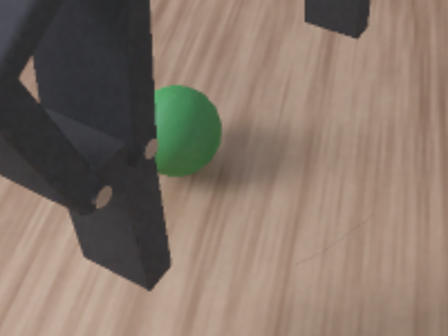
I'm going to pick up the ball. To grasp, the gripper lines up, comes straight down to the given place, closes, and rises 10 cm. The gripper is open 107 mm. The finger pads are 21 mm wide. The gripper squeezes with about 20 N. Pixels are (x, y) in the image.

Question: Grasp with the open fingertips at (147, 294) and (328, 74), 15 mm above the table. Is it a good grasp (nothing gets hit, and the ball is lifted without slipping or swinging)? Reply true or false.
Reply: false
